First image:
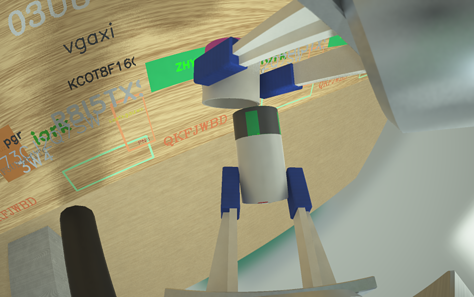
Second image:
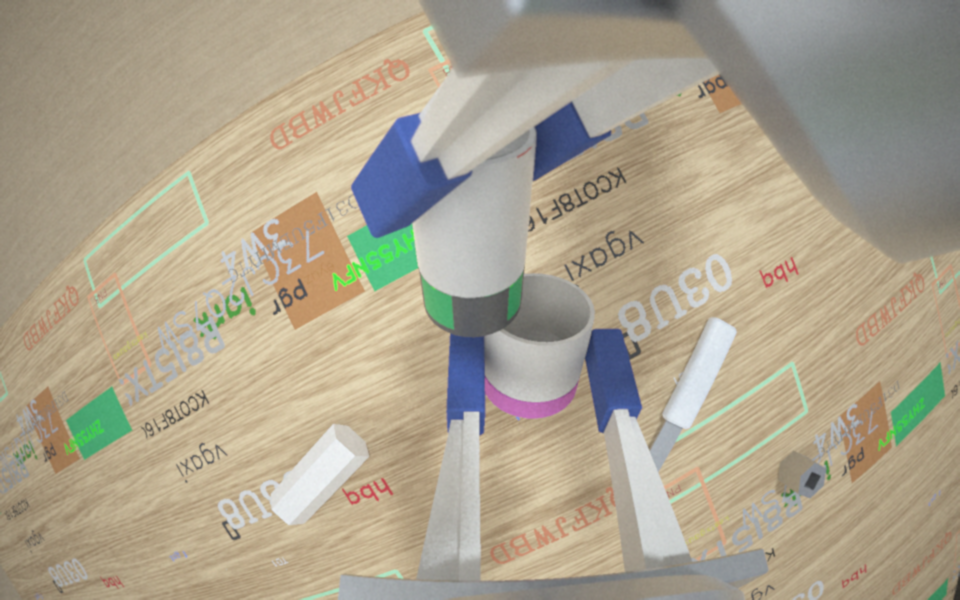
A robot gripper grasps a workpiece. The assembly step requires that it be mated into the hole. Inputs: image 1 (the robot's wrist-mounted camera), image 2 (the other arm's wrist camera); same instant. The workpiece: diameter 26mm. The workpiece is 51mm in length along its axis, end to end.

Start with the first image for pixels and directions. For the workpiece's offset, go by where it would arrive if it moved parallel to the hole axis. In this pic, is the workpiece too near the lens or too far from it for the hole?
Too far
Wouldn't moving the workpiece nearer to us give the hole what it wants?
Yes
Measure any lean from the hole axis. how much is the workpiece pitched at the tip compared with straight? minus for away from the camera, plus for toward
-6°
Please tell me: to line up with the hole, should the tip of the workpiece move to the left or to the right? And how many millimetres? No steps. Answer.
Left, 13.3 mm
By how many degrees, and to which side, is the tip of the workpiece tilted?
8° to the left
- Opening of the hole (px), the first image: (230, 103)
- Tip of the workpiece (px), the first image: (254, 112)
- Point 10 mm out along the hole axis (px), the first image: (230, 122)
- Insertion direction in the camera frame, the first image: [0.02, -1.00, 0.02]
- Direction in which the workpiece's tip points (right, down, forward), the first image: [-0.11, -0.99, 0.12]
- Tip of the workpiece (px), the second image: (472, 298)
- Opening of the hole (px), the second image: (540, 306)
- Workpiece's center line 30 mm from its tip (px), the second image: (470, 208)
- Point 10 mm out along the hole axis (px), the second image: (543, 276)
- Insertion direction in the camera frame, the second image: [-0.03, 0.78, 0.63]
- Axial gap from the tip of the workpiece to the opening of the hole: 2.1 mm
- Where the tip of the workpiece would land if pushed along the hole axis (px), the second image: (472, 304)
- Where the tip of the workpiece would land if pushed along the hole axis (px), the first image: (255, 108)
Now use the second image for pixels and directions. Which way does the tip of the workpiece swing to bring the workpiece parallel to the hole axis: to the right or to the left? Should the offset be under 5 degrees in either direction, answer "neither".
neither
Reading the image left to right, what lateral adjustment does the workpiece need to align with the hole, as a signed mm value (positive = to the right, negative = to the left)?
+18.2 mm
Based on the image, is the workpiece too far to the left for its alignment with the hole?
Yes
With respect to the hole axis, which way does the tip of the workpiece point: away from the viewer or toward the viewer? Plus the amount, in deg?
Away, 10 degrees
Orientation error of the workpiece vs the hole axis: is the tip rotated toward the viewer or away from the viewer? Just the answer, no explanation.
Away
